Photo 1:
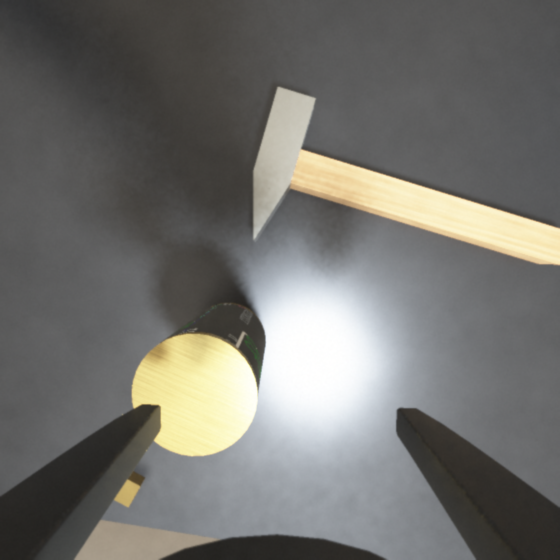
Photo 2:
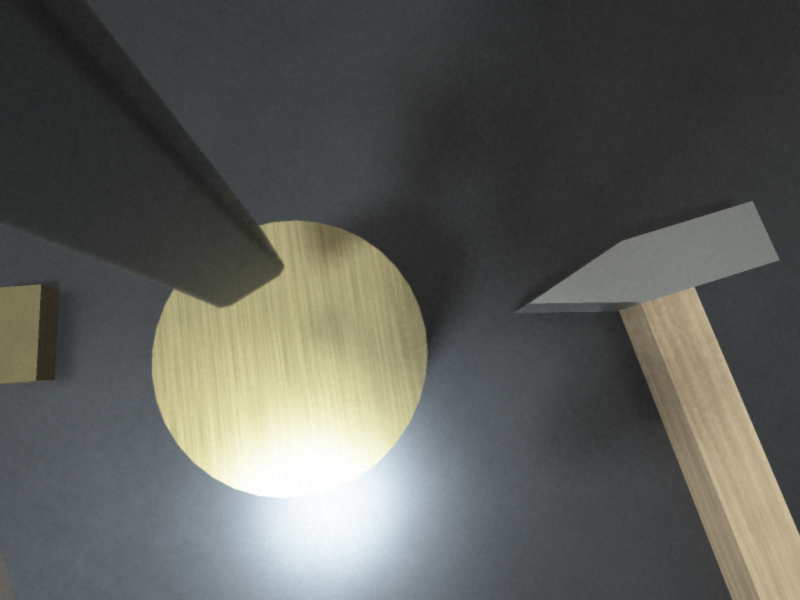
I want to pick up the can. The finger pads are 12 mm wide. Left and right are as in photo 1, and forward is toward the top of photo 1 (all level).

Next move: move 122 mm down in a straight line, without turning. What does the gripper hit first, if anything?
The can
